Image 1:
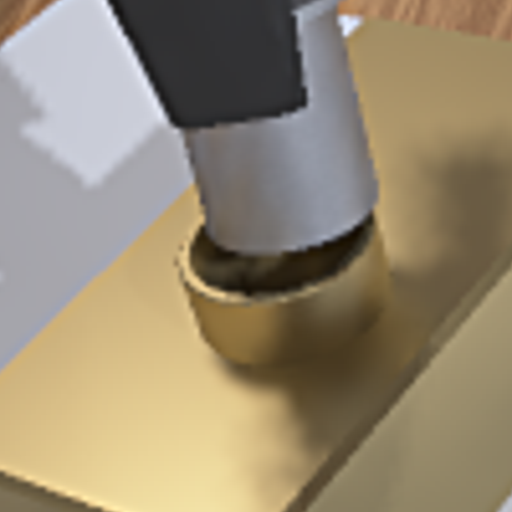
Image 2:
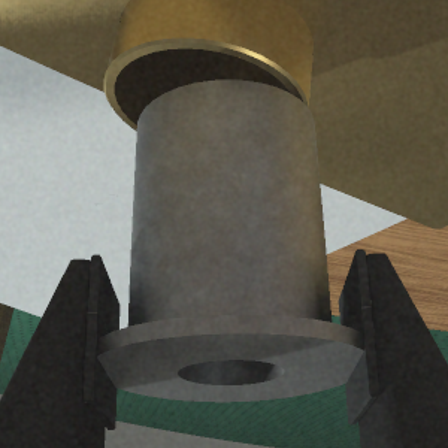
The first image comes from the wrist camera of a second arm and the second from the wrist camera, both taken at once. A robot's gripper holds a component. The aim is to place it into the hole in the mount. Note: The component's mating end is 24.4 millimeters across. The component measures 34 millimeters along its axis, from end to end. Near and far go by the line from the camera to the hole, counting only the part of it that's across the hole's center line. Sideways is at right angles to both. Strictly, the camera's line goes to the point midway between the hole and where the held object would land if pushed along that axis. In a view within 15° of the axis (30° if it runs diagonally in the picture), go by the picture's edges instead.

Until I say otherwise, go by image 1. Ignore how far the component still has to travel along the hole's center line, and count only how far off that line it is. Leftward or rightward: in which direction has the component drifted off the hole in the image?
Rightward
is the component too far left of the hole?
no
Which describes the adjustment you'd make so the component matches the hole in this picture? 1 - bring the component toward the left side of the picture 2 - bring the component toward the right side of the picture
1
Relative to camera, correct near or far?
Near
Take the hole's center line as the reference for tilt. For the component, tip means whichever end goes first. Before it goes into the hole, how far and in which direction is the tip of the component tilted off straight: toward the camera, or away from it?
8° toward the camera
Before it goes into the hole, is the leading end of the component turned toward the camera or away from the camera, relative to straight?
toward
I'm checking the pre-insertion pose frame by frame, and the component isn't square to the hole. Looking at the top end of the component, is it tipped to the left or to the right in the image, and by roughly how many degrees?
To the right, about 2°
